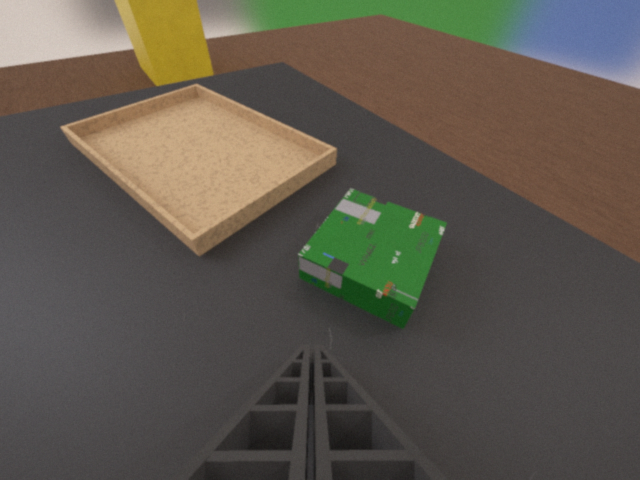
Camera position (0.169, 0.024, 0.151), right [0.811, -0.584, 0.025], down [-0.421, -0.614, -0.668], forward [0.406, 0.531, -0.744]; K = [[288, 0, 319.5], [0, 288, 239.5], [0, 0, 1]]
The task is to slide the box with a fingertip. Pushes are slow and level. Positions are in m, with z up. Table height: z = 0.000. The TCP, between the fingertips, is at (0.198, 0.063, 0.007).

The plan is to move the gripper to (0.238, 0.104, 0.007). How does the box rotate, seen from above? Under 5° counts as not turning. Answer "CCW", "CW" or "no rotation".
CW
